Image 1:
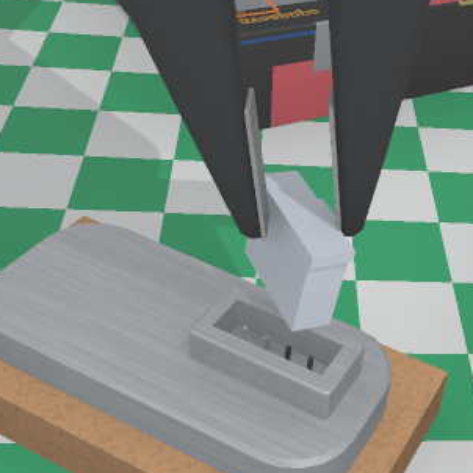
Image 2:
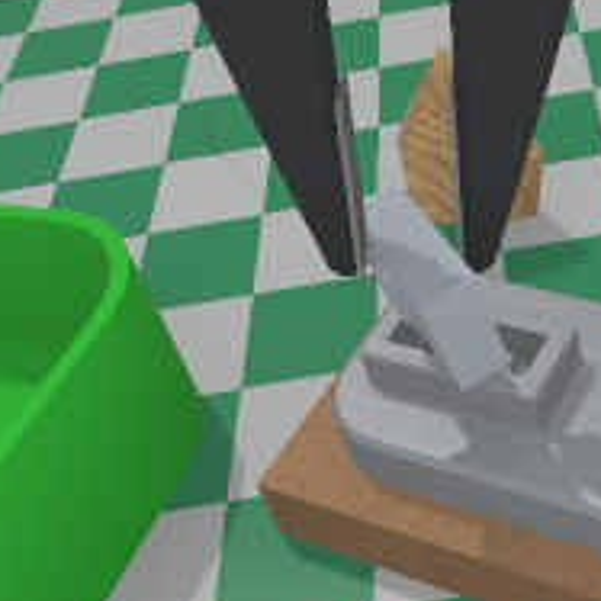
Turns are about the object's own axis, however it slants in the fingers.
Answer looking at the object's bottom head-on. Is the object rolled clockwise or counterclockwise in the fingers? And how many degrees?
28° clockwise
